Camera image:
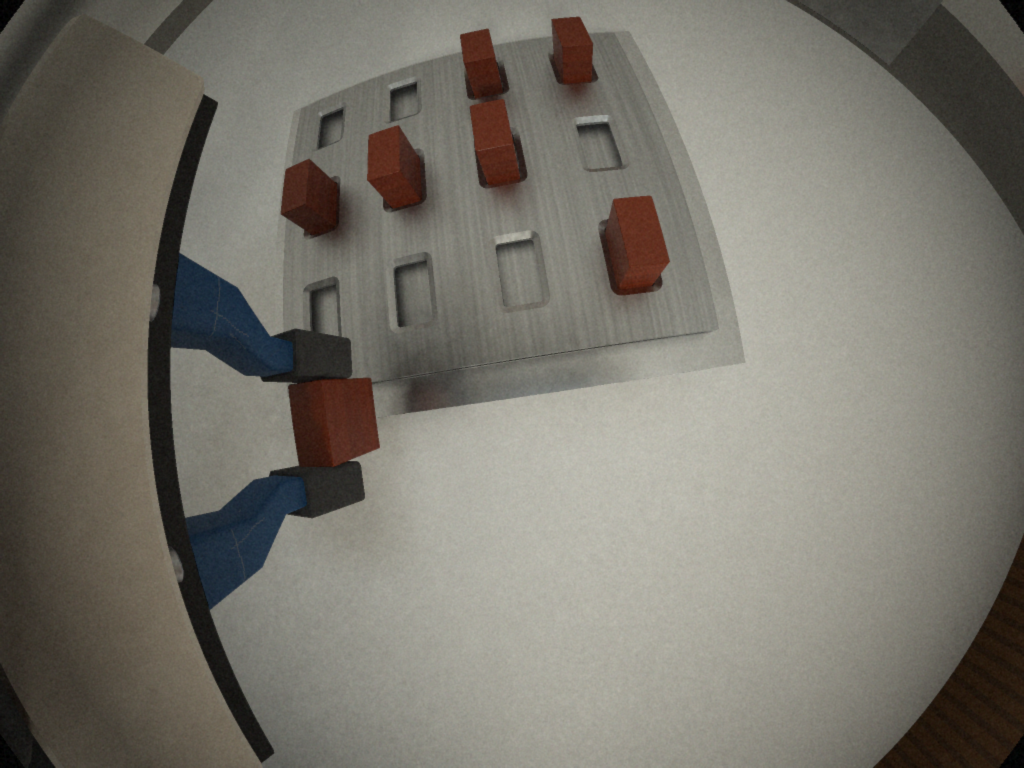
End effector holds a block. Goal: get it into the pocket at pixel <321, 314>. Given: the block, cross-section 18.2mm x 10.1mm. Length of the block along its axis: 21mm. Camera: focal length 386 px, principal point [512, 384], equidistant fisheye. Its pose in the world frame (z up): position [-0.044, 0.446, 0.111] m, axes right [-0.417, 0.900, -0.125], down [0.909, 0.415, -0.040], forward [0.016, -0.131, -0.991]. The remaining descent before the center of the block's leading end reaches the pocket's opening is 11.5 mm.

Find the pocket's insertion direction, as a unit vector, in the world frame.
[0.00, 0.00, -1.00]
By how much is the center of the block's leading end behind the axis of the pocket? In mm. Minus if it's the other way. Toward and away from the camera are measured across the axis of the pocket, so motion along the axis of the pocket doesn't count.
-27.0
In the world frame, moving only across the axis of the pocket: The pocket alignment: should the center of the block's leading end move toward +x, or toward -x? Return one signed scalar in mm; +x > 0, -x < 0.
-18.2
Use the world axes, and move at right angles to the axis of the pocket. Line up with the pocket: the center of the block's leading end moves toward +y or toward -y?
-y
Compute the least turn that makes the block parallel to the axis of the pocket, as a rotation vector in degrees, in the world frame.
[0, -5, 0]
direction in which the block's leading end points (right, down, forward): [0.16, -0.04, 0.99]
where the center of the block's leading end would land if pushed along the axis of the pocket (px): [379, 413]
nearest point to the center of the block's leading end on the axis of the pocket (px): [299, 306]
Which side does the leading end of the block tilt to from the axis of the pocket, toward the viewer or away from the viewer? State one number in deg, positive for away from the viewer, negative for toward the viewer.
-1
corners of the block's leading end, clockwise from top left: [339, 381], [371, 377], [380, 448], [348, 449]
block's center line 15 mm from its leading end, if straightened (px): [327, 416]
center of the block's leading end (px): [359, 414]
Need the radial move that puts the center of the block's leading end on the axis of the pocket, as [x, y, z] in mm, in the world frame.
[-18.2, -32.6, 0.0]
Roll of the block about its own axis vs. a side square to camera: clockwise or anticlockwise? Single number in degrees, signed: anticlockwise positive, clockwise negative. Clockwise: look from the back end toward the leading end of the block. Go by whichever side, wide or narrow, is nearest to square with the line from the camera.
-6
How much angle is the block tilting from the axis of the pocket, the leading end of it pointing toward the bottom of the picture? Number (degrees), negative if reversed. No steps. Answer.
-5
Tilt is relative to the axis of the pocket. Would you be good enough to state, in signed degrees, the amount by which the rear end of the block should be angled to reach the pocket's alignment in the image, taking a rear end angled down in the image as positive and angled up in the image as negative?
-5°
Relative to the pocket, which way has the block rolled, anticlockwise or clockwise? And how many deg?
clockwise, 2 deg
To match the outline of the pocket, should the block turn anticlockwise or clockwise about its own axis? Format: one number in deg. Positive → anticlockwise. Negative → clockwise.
2
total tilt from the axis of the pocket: 5 deg
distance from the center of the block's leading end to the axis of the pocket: 37.4 mm
